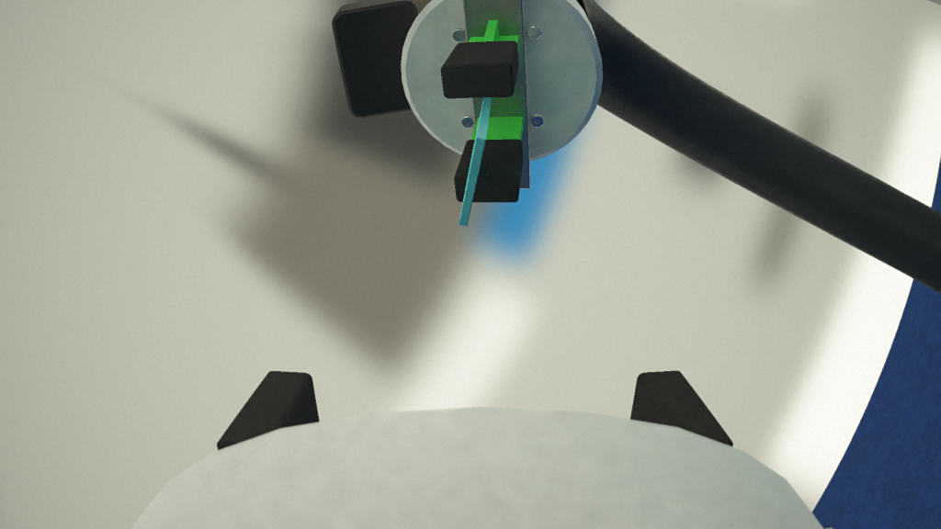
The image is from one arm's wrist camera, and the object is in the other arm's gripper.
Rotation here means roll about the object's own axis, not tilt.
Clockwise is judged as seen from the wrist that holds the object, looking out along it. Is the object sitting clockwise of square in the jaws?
no
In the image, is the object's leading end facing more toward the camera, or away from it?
toward
